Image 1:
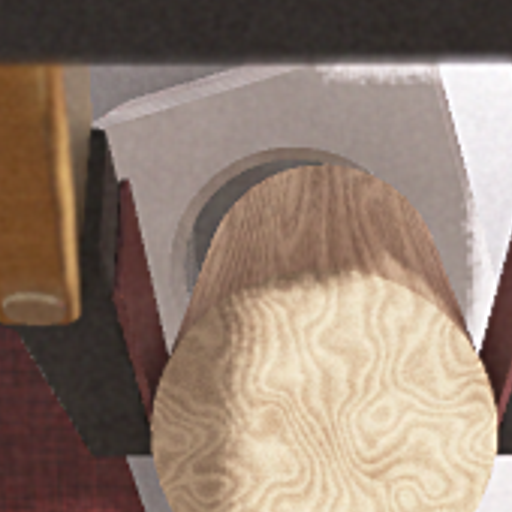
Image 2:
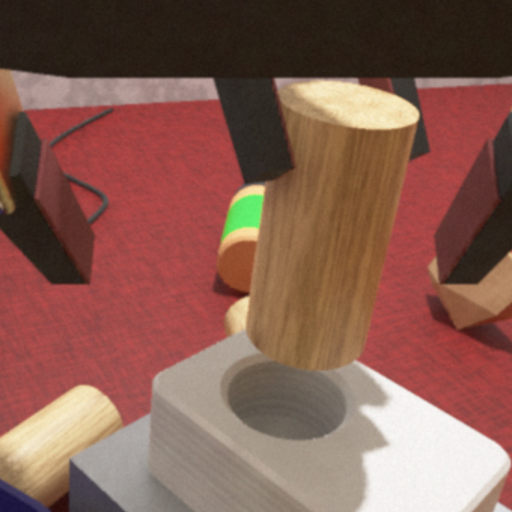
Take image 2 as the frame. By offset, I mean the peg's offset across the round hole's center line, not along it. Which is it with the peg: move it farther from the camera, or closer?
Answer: Move it closer to the camera, 4.2 mm.

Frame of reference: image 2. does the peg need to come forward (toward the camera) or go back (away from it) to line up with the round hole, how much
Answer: forward, 4.2 mm

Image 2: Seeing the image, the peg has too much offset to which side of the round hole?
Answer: The right

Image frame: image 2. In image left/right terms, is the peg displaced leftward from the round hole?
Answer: No
